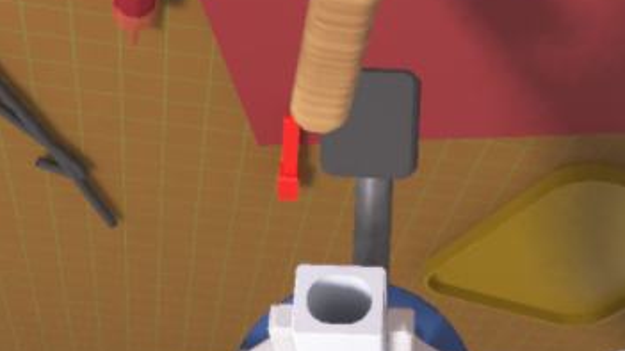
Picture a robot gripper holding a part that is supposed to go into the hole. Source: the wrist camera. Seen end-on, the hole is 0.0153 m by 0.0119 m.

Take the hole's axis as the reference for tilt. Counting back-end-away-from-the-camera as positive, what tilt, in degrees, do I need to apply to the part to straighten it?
3 degrees
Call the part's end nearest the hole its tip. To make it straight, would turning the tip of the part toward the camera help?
Yes
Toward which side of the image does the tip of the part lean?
Left
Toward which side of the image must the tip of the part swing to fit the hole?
Right
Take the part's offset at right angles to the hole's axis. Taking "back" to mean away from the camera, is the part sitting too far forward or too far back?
too far back
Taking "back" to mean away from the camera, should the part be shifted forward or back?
forward
